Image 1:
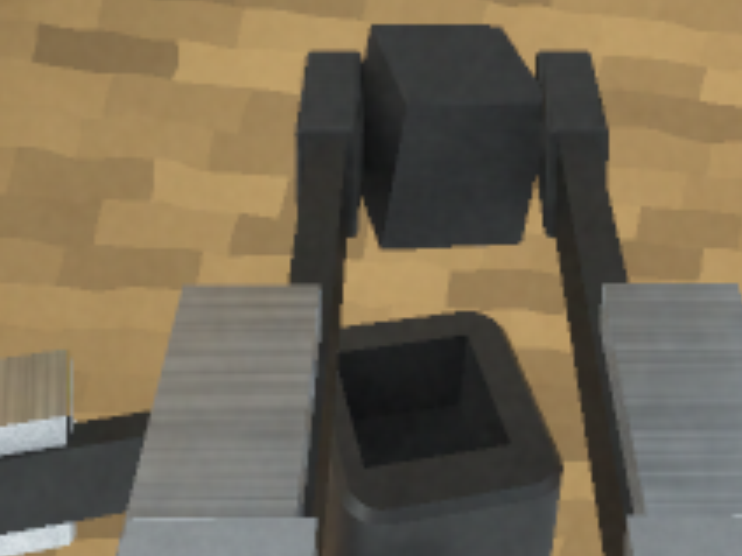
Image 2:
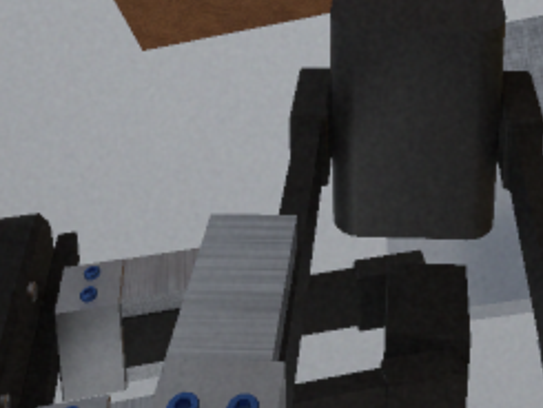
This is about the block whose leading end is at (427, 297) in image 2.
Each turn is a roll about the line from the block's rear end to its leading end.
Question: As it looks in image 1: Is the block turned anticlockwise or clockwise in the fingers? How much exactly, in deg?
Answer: 16 degrees anticlockwise
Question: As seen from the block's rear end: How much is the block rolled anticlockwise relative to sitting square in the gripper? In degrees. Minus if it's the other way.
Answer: +16
